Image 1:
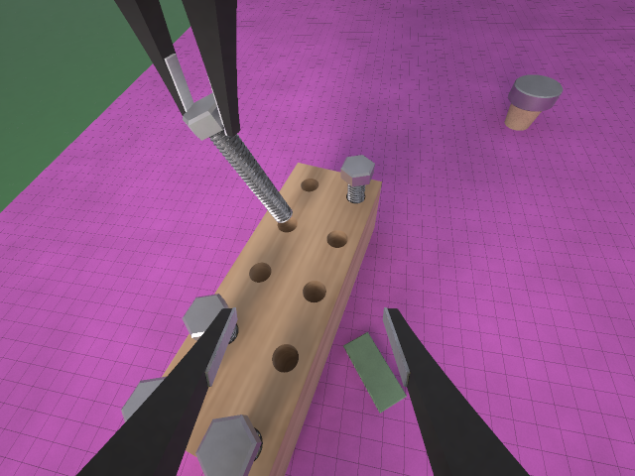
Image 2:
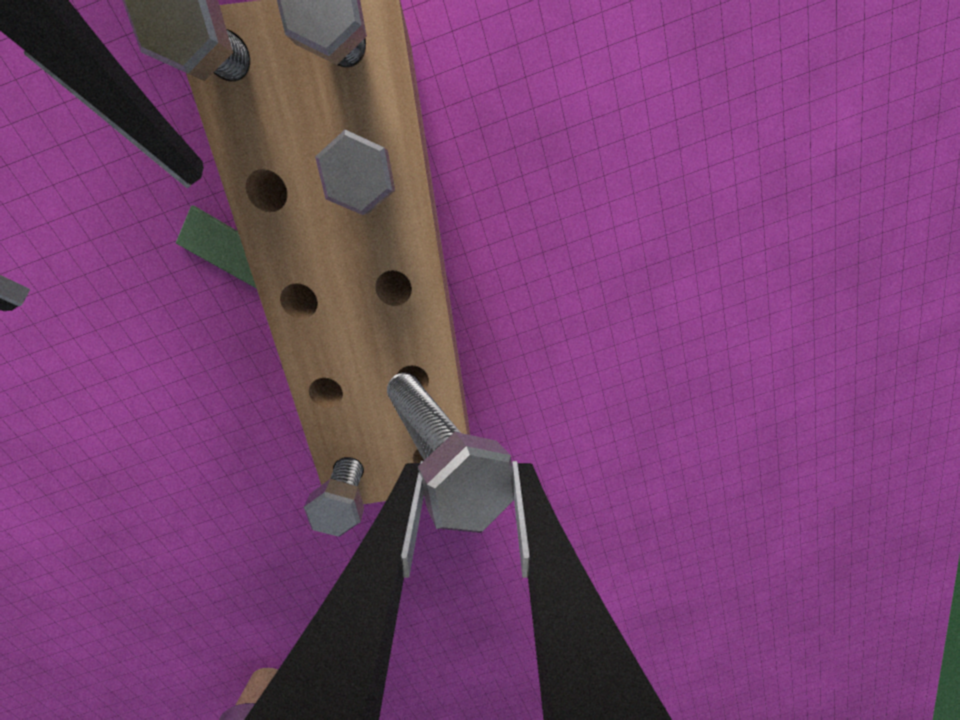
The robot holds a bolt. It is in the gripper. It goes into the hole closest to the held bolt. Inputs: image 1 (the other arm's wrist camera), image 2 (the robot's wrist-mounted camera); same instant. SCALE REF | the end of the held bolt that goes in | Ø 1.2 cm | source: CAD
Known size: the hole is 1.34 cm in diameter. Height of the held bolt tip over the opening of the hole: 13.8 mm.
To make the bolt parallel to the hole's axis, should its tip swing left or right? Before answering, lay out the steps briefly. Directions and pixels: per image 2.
Tip at [402, 388]
50 mm back along its center line: [441, 444]
If it were straight, that would be at [383, 471]
The difference has a component of 51.3 px right
At about 3.87 px/mm, that's 51.3 / 3.87 = 13.3 mm
Its rear end leans asin(13.3 / 50) = 15° that way, so its tip points left
Final answer: right
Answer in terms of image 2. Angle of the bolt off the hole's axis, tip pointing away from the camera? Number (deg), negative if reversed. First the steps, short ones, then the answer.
Tip at [402, 388]
50 mm back along its center line: [441, 444]
If it were straight, that would be at [383, 471]
The difference has a component of 30.1 px towards the camera
At about 3.25 px/mm, that's 30.1 / 3.25 = 9.3 mm
Its rear end leans asin(9.3 / 50) = 11° that way, so its tip points away from the camera
Final answer: 11
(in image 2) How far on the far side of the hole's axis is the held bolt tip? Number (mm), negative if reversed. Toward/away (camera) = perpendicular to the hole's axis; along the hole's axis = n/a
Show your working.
Image 2: tip at [402, 388], hole at [412, 380]
Image 1: tip at [284, 215], hole at [287, 224]
Let g be the gap along the axis, d the offset away from image 2's camera, and s the offset to the right in image 2
s ≈ -3.1 mm
In image 2 it looks 3.4 mm out along the axis: 0.42 g + 0.91 d + 0.02 s = 3.4
In image 1 it looks 5.4 mm out along the axis: 0.62 g + 0.42 d + 0.66 s = 5.4
Solving: g = 13.7 mm, d = -2.5 mm
Final answer: -2.5
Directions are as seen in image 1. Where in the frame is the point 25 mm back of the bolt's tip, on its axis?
[263, 187]
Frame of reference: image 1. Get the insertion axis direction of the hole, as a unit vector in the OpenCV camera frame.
[0.07, 0.56, 0.82]
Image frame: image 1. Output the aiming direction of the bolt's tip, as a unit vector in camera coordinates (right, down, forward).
[0.38, 0.56, 0.74]
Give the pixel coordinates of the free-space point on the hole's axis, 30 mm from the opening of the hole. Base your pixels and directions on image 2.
[405, 417]
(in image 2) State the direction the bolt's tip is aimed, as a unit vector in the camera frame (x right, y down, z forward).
[-0.37, -0.24, 0.90]
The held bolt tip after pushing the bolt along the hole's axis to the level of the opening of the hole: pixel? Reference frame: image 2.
[405, 373]
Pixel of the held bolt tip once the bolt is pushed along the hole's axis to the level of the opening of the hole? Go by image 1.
[287, 229]
